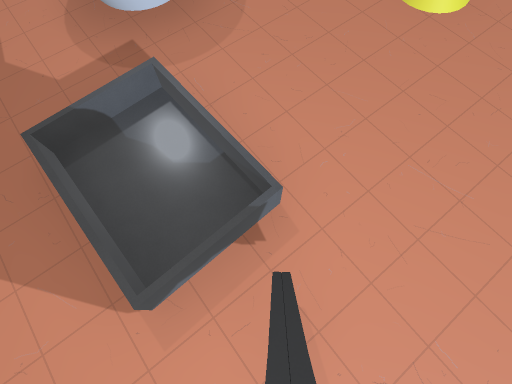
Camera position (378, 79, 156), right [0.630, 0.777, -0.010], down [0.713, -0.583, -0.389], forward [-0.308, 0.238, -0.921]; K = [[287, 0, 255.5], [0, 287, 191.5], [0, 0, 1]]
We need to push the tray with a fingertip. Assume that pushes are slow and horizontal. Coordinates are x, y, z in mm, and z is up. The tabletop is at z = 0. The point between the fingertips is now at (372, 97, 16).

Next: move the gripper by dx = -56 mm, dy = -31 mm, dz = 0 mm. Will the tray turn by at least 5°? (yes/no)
yes

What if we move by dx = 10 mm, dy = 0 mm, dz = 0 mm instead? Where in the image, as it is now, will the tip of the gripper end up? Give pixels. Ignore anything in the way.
(294, 294)

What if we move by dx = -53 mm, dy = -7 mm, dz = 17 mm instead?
(196, 189)
